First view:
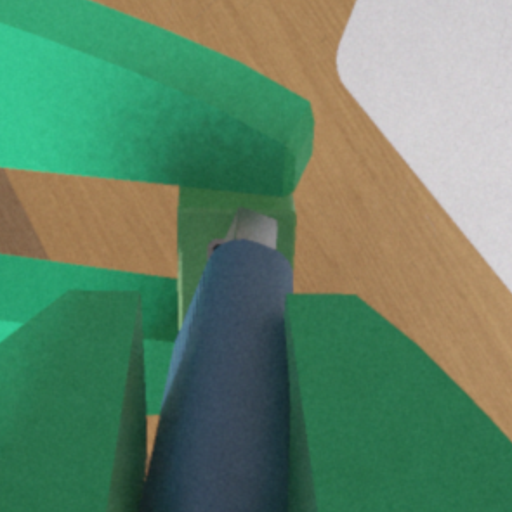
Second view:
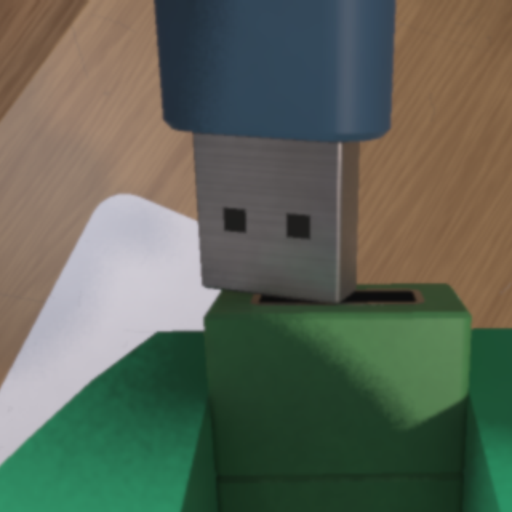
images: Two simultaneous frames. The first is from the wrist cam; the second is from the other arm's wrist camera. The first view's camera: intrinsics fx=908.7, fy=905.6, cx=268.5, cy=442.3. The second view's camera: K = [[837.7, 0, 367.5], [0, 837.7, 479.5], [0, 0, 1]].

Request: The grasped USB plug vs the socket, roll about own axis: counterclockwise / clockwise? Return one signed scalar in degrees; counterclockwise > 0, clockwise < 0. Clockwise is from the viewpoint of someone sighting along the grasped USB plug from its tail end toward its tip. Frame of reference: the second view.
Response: -20

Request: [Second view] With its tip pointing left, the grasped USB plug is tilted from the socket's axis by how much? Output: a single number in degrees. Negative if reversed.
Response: 1

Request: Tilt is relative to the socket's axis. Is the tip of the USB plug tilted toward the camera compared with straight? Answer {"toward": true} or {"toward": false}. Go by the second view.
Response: {"toward": false}

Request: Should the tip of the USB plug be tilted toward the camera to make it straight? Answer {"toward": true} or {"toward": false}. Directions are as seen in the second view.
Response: {"toward": true}

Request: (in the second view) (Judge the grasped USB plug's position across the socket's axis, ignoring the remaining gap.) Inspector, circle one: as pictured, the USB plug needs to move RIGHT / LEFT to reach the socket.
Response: Right

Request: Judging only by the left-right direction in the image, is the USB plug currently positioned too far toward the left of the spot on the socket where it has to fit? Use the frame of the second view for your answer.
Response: Yes

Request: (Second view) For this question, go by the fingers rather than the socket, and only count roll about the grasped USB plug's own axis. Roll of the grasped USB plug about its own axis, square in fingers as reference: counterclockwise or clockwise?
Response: clockwise

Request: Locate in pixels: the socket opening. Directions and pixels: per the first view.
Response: [235, 295]

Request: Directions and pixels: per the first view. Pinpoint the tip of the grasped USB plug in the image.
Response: [238, 259]

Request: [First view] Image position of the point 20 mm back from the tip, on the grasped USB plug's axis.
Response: [226, 358]

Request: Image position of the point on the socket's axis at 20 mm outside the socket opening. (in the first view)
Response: [239, 392]

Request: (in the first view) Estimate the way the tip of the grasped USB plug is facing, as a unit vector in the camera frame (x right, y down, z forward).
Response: [0.03, -0.62, 0.78]

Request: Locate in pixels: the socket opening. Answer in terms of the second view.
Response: [337, 297]

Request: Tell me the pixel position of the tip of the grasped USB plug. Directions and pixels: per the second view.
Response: [279, 289]

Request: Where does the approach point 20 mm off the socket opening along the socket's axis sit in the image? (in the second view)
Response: [334, 21]

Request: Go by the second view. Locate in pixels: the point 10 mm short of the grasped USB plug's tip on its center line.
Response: [276, 160]

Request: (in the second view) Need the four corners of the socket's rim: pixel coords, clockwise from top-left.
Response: [262, 291], [412, 290], [417, 303], [257, 304]

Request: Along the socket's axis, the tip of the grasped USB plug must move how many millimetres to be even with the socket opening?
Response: 0.6 mm

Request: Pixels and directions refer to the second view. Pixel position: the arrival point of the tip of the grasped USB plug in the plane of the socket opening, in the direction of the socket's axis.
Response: [279, 297]

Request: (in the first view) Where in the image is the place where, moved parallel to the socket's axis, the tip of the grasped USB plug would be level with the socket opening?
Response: [238, 256]
